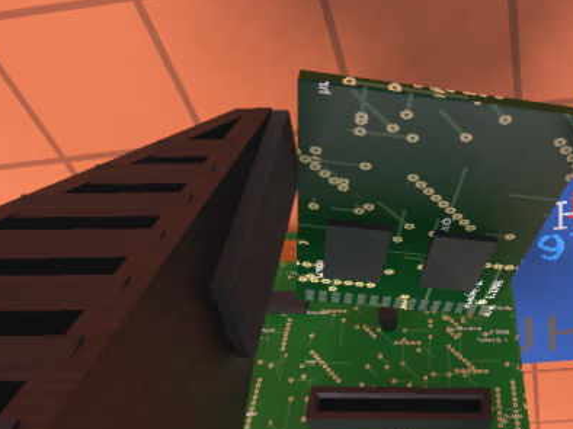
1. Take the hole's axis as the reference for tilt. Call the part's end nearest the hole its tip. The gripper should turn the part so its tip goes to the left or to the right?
So the tip goes to the right.
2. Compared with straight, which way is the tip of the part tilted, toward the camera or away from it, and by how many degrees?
Away from the camera, 11.8°
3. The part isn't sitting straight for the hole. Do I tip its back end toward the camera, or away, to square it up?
Away
